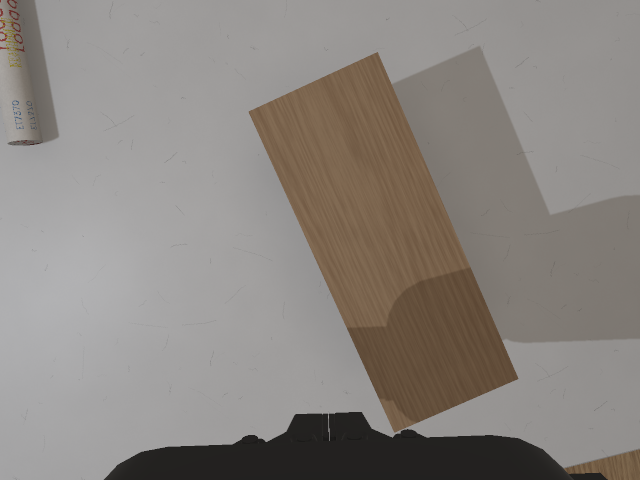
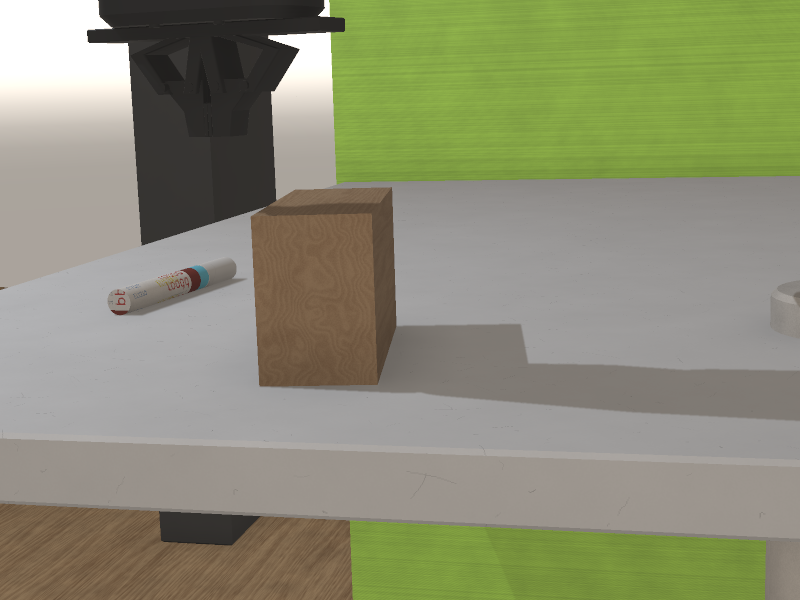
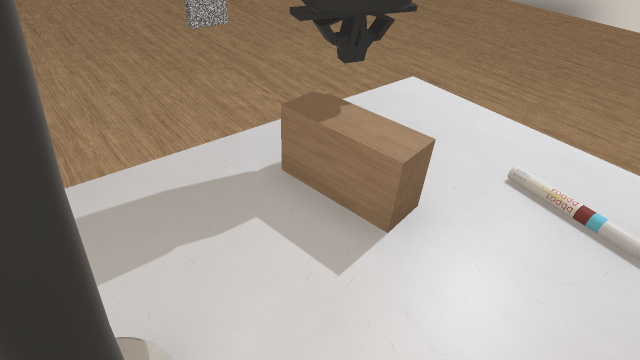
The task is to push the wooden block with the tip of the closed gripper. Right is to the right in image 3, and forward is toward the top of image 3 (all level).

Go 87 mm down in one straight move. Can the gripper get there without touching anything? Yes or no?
No
